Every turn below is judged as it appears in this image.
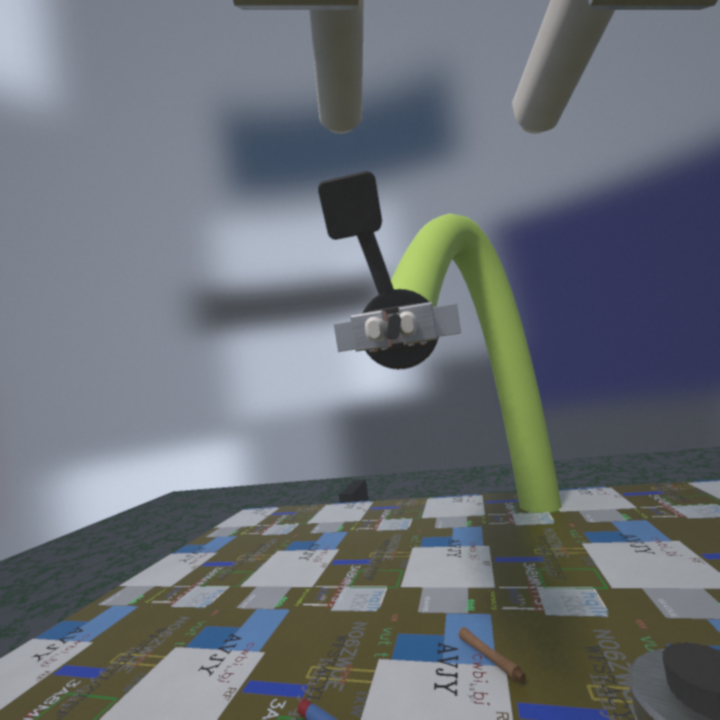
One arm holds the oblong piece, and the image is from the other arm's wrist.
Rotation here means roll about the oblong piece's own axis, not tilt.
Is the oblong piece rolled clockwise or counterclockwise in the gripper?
Clockwise

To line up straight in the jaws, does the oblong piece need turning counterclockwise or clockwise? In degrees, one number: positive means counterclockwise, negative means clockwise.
16
